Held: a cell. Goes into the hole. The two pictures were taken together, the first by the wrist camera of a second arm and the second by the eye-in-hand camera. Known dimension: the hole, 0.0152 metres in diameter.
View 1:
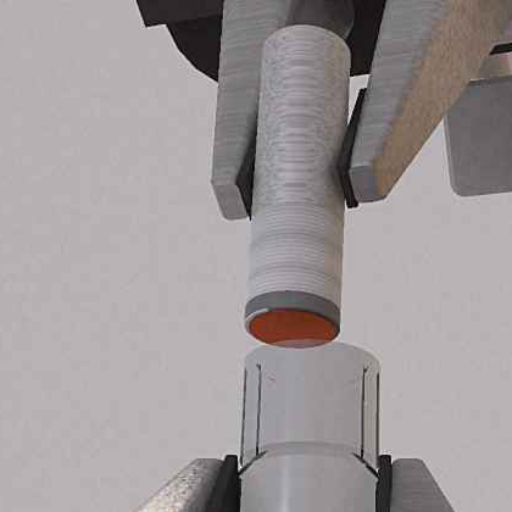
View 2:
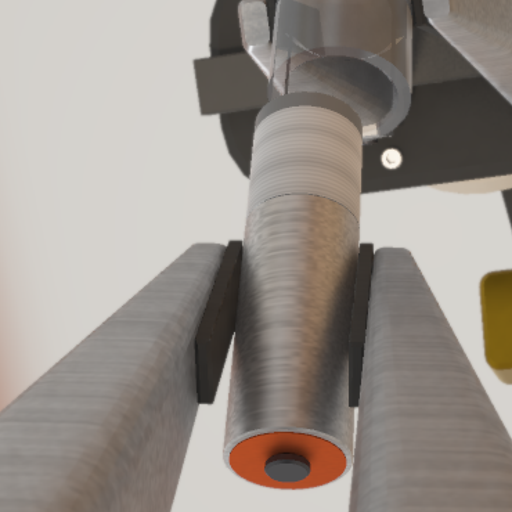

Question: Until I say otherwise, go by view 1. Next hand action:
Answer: Move the cell 3.1 mm to the right and 2.4 mm nearer to the camera. Then push it straight in.
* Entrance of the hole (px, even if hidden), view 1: [312, 366]
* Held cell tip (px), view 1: [292, 330]
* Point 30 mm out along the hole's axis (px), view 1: [317, 185]
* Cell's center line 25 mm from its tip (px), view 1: [299, 184]
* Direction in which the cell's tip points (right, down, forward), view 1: [-0.02, 0.94, -0.34]
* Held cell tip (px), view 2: [309, 127]
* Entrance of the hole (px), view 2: [339, 97]
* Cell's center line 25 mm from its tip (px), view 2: [299, 278]
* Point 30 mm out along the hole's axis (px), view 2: [329, 276]
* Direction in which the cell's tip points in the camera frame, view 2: [-0.01, -0.79, 0.62]
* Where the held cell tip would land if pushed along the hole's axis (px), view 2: [311, 90]
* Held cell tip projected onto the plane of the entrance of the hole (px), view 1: [290, 371]

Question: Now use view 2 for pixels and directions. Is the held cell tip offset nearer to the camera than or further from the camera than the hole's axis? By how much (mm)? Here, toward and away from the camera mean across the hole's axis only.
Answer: 1.0 mm nearer

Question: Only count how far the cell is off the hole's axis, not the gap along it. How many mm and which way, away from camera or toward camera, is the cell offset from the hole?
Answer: 1.0 mm toward the camera.

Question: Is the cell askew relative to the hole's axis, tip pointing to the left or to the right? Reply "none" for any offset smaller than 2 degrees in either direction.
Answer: none

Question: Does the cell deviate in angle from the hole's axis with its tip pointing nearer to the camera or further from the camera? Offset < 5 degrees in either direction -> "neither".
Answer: neither

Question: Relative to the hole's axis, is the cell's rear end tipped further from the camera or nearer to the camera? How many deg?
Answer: 1.4 degrees nearer
